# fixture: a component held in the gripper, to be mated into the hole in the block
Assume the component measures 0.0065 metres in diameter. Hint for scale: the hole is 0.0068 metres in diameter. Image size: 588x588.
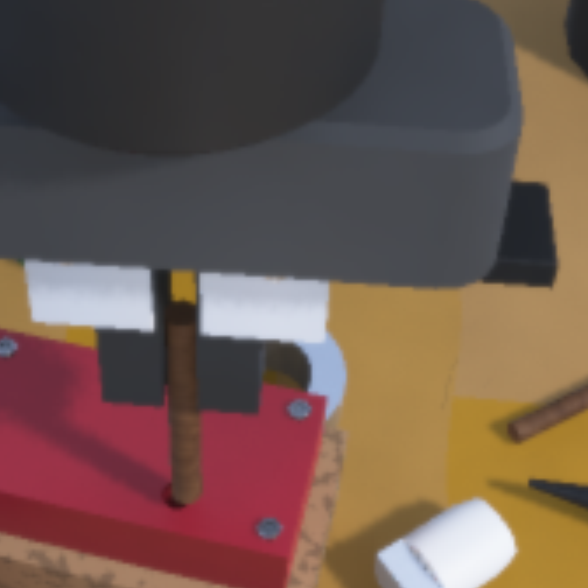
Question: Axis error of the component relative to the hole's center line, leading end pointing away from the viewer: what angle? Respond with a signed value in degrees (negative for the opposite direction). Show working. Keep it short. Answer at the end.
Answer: Leading end at (187, 491)
50 mm back along its center line: (182, 333)
If it were straight, that would be at (181, 362)
The difference has a component of 29.9 px away from the viewer
At about 4.53 px/mm, that's 29.9 / 4.53 = 6.6 mm
Its top leans asin(6.6 / 50) = 8° that way, so its leading end points toward the viewer
So: -8
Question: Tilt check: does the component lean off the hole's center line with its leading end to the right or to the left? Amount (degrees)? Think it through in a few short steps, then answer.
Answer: Leading end at (187, 491)
50 mm back along its center line: (182, 333)
If it were straight, that would be at (181, 362)
The difference has a component of 2.1 px to the right
At about 5.47 px/mm, that's 2.1 / 5.47 = 0.4 mm
Its top leans asin(0.4 / 50) = 0° that way
So: 0 degrees
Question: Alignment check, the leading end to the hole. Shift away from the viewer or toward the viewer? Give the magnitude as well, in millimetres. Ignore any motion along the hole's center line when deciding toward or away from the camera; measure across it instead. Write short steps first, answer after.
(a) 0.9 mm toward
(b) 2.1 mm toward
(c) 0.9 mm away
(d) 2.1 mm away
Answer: Leading end at (187, 491), hole at (176, 495)
Gap along the axis ≈ 5.4 mm
Pushed straight in, it lands at (187, 503)
Its miss has a component of 8.4 px toward the viewer
Scale that way ≈ 4.06 px/mm
Offset = 8.4 / 4.06 = 2.1 mm
So: d
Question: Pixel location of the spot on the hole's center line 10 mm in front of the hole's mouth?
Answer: (175, 473)
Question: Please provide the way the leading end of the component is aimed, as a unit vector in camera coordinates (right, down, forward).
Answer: [0.04, 0.67, 0.74]
